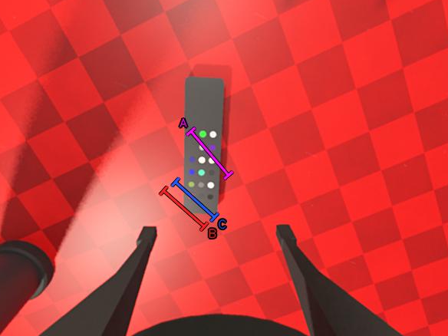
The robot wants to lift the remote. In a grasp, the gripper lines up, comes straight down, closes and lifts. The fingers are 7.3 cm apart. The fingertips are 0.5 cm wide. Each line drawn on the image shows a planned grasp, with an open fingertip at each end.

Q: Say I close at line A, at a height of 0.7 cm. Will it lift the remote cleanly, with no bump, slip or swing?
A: No
